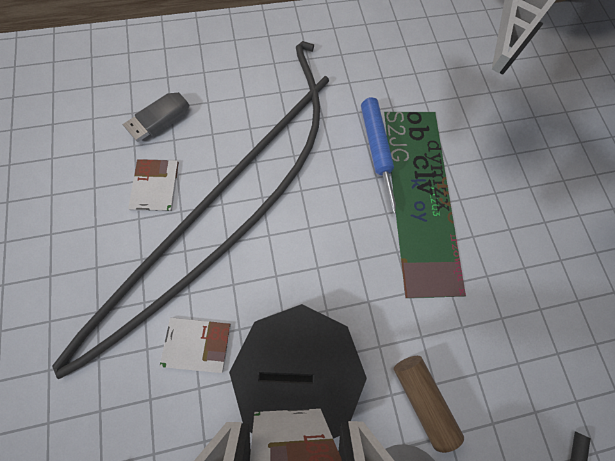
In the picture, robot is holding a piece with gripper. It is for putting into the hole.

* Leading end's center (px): (287, 413)
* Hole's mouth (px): (286, 377)
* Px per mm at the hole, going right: 2.1
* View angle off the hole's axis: 13°
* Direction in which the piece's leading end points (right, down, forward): [-0.14, 0.18, 0.97]
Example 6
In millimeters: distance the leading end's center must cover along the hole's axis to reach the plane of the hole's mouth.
Hard to tell from nearly end-on: about 17 to 33 mm. A look from the side would settle it.
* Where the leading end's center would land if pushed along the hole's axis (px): (289, 389)
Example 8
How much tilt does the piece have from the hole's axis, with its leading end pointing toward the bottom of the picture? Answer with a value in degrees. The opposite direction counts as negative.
-4
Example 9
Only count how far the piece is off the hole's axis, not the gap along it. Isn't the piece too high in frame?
No
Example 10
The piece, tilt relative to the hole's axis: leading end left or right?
Left
